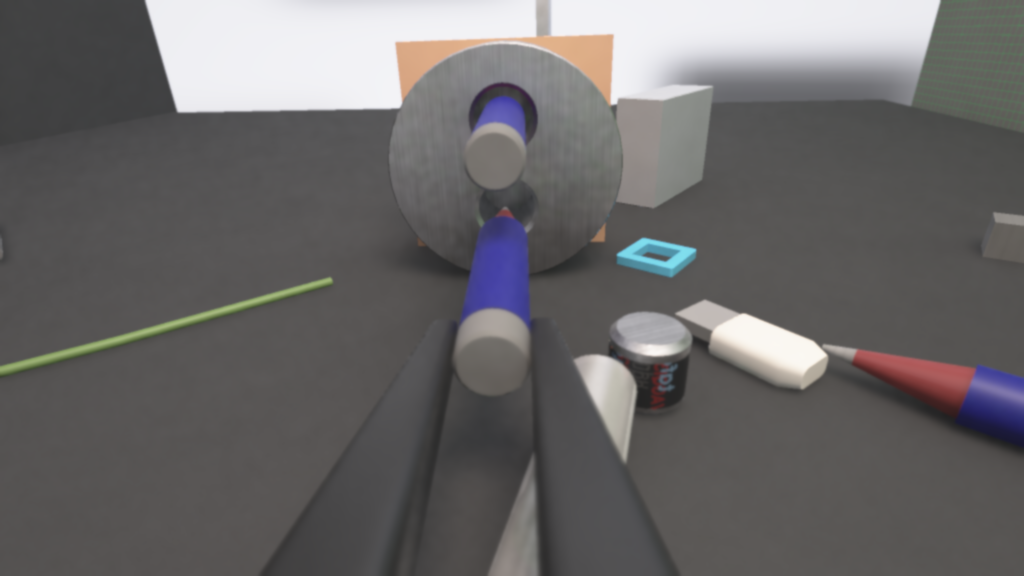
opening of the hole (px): (506, 208)
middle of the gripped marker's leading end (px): (505, 208)
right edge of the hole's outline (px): (534, 211)
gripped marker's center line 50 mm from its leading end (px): (501, 252)
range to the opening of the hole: 23.9 cm
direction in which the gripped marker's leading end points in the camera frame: [0.01, -0.43, 0.90]
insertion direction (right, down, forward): [0.02, -0.43, 0.90]
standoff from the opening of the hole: 12 mm

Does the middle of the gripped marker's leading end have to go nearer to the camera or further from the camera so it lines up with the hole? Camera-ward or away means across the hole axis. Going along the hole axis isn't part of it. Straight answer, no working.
further

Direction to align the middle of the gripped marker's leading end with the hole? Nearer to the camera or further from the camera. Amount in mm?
further, 3 mm

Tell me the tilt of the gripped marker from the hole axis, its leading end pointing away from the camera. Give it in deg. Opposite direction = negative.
0

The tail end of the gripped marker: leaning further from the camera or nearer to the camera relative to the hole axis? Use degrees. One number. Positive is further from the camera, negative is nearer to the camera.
0
